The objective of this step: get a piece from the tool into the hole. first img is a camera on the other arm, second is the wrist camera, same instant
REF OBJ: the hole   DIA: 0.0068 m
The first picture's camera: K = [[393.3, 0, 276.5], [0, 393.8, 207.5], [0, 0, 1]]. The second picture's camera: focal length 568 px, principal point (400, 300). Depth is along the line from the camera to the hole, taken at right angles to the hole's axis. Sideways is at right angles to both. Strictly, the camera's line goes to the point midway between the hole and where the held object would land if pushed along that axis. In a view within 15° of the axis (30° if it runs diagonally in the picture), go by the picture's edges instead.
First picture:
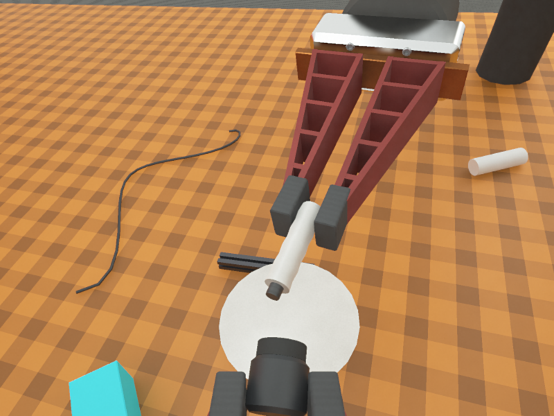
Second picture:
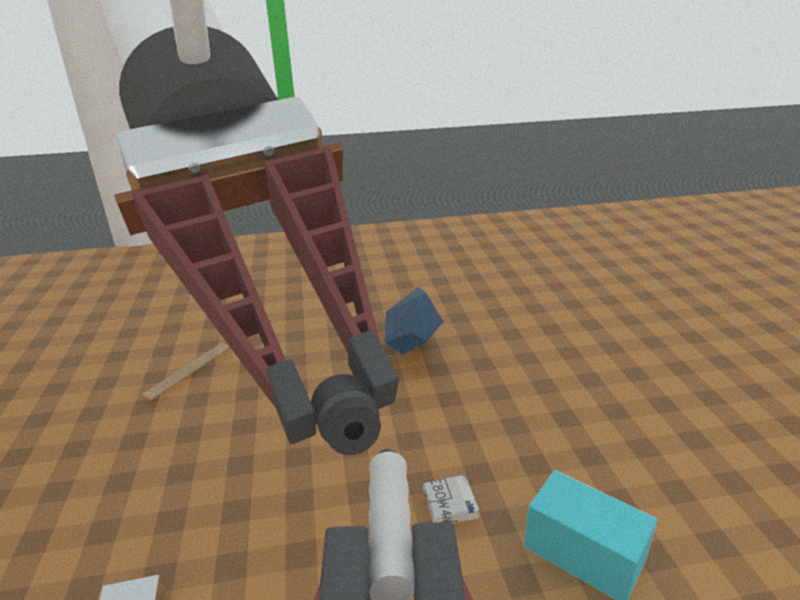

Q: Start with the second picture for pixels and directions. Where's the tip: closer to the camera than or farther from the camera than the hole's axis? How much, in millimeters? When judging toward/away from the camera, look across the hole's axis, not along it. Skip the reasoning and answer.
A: Farther, 2.5 mm

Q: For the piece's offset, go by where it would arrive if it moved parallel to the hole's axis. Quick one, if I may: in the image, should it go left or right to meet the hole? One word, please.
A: left

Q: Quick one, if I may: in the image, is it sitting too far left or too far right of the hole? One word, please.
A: right

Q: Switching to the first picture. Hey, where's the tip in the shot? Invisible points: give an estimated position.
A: (272, 296)

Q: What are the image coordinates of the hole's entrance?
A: (282, 343)

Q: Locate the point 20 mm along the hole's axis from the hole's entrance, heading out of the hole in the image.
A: (287, 292)

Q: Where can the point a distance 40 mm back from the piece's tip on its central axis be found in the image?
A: (307, 220)

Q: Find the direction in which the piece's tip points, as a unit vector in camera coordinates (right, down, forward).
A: [-0.39, 0.75, -0.54]

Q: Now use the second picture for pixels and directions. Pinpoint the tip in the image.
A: (387, 456)

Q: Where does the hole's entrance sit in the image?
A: (354, 430)

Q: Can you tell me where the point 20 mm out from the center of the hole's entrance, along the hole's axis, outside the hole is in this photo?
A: (369, 463)

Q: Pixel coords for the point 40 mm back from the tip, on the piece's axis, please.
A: (391, 565)

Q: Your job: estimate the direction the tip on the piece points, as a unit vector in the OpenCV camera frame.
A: [-0.04, -0.40, 0.92]

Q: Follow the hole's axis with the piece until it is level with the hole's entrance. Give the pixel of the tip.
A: (372, 428)

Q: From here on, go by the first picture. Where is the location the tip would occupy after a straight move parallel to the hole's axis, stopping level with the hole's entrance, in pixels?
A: (266, 342)

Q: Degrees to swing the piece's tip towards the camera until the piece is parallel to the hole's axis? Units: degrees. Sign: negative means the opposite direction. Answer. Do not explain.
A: -3

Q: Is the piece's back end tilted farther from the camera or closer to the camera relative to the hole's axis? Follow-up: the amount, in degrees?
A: Farther, 3°

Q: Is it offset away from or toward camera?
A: Away

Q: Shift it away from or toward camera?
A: Toward
